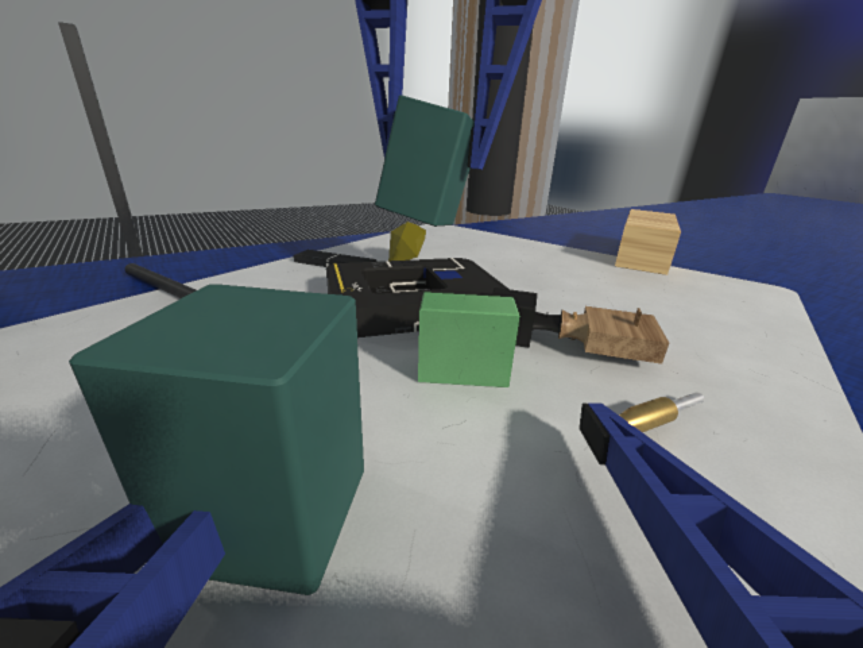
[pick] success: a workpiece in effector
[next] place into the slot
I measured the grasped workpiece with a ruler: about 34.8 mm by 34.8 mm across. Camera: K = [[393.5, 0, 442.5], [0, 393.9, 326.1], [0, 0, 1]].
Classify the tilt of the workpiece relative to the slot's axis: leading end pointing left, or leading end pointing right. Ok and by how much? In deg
left, 14°
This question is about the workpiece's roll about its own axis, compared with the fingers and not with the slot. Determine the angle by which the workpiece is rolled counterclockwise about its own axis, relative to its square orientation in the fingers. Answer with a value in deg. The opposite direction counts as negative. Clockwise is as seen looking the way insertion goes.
1
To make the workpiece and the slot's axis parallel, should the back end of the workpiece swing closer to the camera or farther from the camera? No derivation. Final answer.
closer
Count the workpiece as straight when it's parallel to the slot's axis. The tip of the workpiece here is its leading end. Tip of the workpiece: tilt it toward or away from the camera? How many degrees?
Away, 4°
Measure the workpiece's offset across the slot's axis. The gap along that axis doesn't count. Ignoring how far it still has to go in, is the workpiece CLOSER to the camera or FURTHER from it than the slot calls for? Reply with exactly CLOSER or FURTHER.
FURTHER
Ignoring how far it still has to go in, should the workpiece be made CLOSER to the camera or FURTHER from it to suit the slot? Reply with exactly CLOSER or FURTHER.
CLOSER
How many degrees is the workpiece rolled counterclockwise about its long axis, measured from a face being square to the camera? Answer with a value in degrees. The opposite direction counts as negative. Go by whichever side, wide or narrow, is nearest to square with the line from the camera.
-19
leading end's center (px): [415, 216]
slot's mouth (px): [402, 277]
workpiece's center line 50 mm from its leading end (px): [441, 115]
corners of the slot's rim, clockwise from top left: [362, 269], [426, 265], [447, 287], [373, 293]
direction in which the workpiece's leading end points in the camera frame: [-0.28, 0.90, 0.34]
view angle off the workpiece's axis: 84°
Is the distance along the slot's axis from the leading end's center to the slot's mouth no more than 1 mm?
no
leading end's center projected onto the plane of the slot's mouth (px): [414, 269]
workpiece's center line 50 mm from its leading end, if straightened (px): [417, 110]
